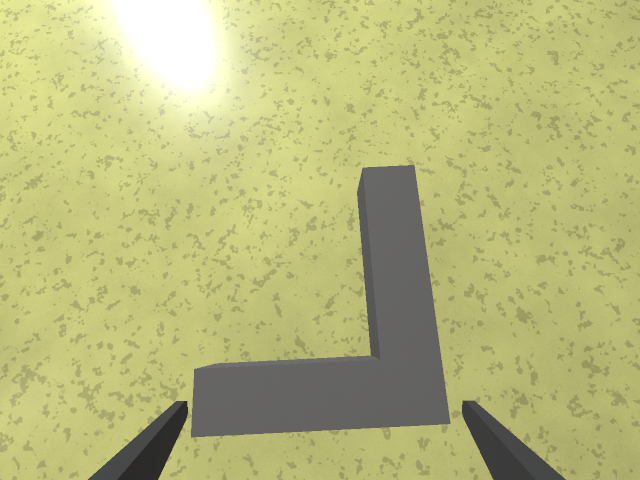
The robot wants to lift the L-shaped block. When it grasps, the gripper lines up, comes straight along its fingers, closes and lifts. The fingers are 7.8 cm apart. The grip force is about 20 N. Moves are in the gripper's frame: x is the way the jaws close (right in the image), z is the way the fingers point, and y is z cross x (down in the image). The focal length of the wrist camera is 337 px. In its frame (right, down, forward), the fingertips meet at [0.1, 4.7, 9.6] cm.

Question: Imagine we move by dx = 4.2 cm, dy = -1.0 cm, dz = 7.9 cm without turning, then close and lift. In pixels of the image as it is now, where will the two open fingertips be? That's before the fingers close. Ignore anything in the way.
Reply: [328, 287] and [481, 286]

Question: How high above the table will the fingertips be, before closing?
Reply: 2.9 cm

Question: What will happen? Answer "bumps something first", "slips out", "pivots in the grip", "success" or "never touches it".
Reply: success

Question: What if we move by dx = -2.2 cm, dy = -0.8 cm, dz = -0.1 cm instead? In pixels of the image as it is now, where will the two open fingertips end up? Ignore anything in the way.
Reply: [106, 381] and [385, 380]

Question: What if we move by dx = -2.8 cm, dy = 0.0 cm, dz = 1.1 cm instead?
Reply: [113, 384] and [357, 383]
